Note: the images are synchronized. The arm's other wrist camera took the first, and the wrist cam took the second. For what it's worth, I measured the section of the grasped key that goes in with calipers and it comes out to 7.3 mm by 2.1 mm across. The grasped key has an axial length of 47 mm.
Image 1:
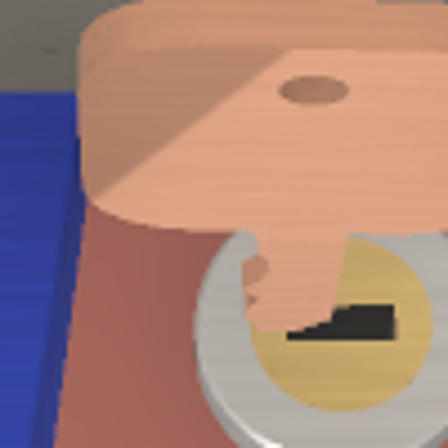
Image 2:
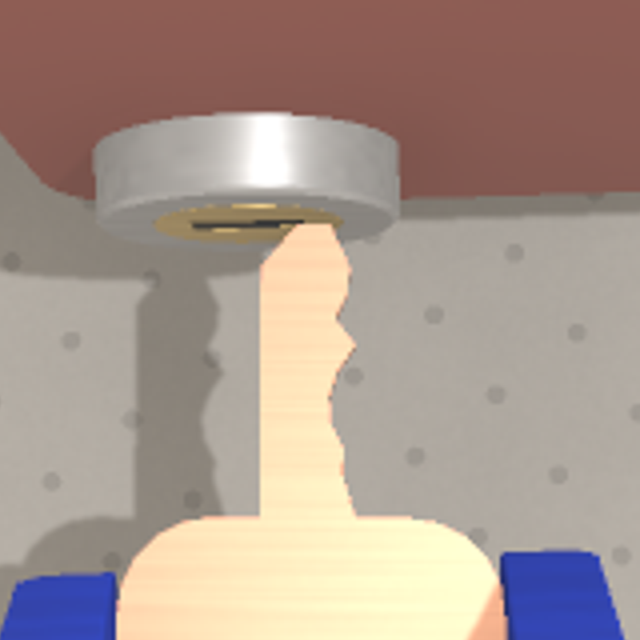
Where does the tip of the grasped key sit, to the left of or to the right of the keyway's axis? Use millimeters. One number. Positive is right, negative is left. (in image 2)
5
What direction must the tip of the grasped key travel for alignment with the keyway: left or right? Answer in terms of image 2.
Left
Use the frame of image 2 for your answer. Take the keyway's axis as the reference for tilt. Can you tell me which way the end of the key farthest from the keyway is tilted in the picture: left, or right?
Left
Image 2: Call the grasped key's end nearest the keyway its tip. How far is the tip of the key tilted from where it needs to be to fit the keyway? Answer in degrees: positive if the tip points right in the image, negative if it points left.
+2°
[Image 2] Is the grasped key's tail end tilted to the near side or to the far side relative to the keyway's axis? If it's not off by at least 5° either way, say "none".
none
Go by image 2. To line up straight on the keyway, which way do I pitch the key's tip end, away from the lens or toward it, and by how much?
Away from the lens, 2°
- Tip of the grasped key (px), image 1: (277, 318)
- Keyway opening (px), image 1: (341, 323)
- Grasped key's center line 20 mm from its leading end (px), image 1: (292, 213)
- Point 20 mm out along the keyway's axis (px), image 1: (354, 227)
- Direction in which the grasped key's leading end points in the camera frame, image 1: [-0.08, 0.44, 0.89]
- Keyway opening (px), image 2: (248, 224)
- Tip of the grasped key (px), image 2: (314, 226)
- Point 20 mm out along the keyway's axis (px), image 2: (253, 508)
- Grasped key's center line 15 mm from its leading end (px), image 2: (312, 439)
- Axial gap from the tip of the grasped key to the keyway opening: 0 mm
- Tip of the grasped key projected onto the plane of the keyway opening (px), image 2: (314, 223)
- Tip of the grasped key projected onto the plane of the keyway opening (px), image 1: (277, 319)
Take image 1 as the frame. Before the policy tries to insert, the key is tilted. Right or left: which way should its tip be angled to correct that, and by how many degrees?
Right, 2 degrees
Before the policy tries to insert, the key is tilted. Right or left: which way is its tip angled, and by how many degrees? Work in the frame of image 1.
Left, 2 degrees
